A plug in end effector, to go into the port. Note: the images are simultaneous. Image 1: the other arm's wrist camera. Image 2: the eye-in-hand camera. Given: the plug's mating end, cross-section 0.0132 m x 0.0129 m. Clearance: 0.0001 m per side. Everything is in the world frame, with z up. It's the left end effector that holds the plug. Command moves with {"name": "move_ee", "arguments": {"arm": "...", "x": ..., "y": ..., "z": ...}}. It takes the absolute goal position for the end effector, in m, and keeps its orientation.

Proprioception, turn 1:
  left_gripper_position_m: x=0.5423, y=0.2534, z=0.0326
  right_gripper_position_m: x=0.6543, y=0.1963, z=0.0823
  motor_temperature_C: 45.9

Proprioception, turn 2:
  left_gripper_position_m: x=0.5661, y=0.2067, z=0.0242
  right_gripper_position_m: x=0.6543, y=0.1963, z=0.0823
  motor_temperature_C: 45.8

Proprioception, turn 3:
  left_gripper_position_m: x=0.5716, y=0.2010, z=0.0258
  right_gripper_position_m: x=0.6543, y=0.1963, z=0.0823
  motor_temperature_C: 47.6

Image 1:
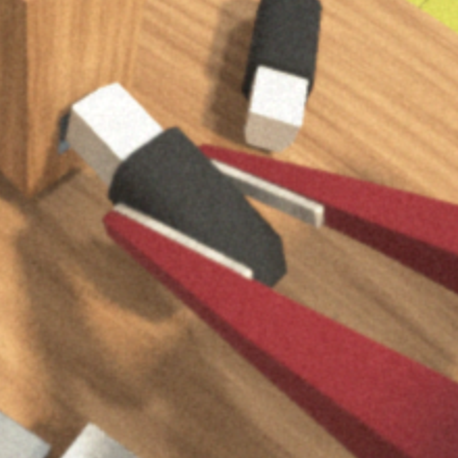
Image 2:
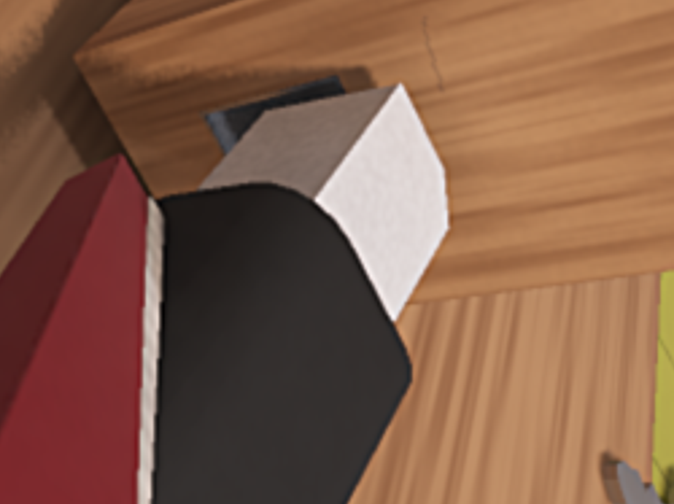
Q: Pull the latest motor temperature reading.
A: 47.6 C
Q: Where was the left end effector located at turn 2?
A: x=0.5661, y=0.2067, z=0.0242
